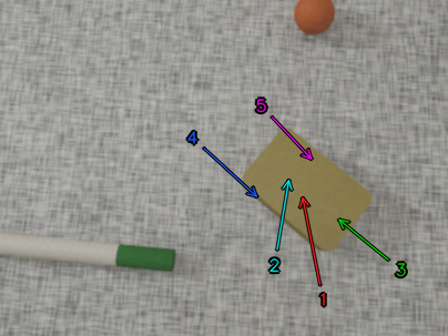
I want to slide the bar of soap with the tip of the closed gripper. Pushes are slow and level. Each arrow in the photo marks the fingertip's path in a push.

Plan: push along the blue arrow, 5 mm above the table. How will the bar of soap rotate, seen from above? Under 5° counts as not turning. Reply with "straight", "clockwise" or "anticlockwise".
anticlockwise
